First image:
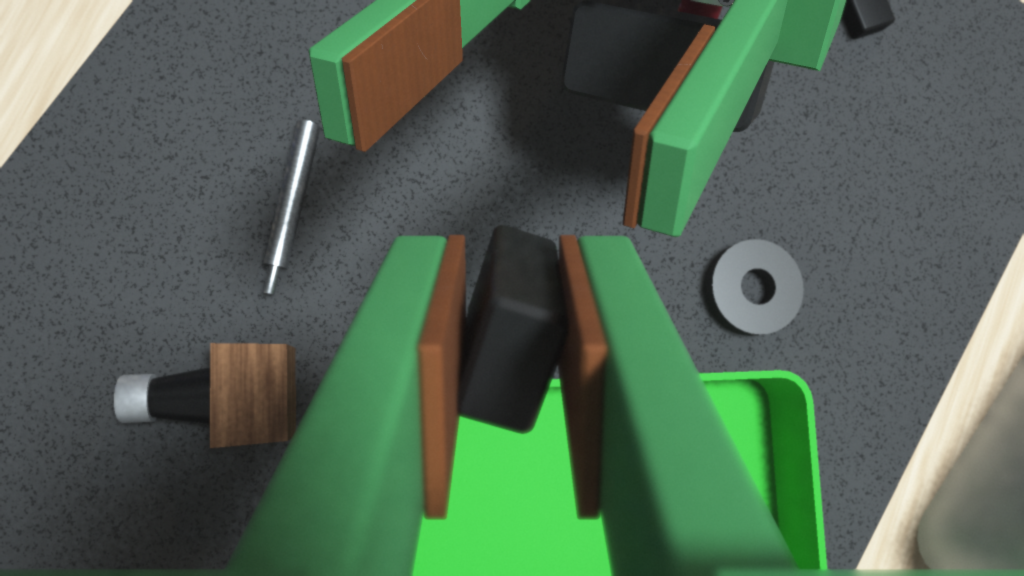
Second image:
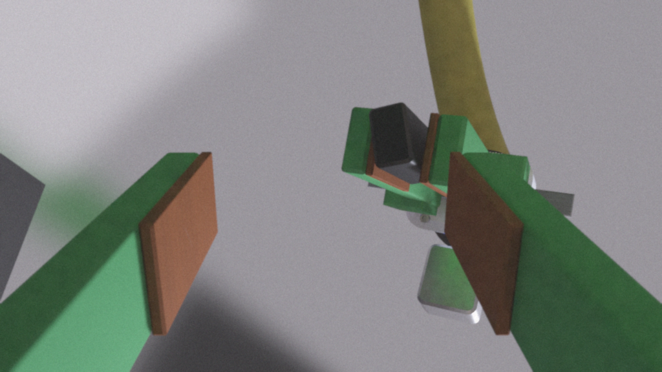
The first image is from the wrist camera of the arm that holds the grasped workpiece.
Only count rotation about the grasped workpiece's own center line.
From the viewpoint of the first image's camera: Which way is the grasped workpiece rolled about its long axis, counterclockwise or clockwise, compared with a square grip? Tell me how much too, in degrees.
clockwise, 17.9 deg
